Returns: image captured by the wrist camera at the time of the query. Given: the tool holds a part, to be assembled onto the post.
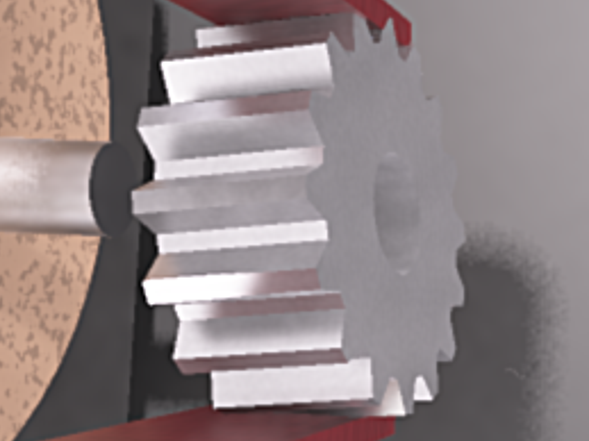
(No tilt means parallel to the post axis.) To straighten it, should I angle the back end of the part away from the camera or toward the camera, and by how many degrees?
Away from the camera, 6 degrees
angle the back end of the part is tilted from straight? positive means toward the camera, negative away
+6°
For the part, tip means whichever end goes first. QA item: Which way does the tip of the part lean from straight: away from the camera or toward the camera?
The tip leans 6° away from the camera.
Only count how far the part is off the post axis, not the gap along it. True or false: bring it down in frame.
False
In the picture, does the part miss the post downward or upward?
It misses downward in the picture.
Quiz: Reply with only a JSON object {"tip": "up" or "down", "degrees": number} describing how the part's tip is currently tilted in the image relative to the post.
{"tip": "down", "degrees": 7}
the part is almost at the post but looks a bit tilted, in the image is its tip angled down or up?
its tip is angled down.
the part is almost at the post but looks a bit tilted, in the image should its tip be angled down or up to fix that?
its tip should be angled up.
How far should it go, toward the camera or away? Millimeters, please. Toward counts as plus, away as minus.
-5.0 mm
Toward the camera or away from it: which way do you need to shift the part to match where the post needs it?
Away
